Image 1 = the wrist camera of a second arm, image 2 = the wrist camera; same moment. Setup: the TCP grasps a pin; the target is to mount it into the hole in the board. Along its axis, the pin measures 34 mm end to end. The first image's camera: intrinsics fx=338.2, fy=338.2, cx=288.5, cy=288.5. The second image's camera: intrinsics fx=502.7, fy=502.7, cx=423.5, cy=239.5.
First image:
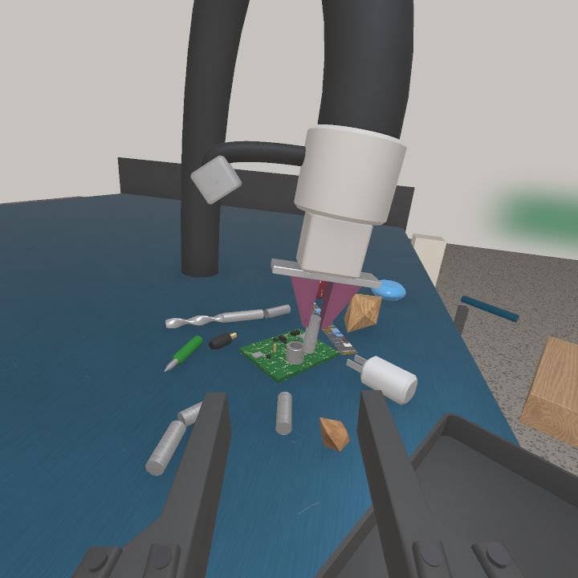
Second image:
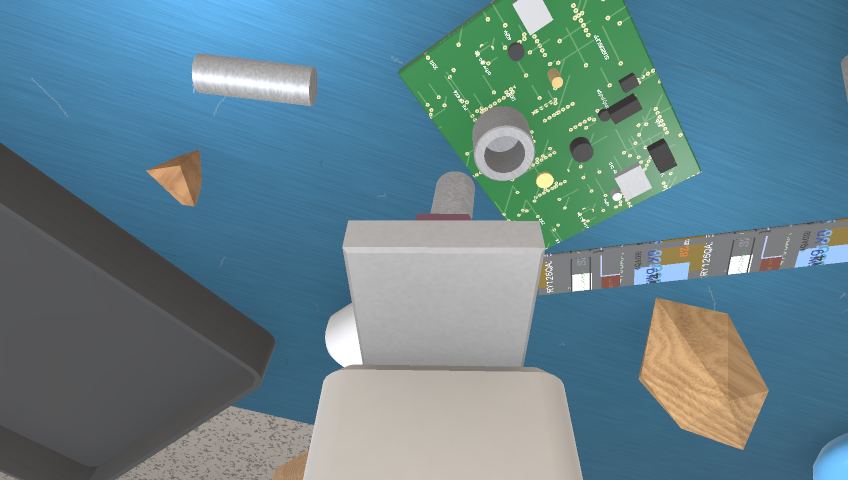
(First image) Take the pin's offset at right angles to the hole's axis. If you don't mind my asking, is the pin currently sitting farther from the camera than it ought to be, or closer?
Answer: closer

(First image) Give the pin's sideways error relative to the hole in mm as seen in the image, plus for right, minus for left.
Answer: +11.4 mm

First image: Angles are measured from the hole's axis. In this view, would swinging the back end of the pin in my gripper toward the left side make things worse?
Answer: No

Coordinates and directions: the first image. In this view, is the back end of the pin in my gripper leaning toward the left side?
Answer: No

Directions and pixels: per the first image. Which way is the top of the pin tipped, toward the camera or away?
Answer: toward

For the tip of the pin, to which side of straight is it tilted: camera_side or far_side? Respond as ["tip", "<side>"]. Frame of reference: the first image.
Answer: ["tip", "far_side"]
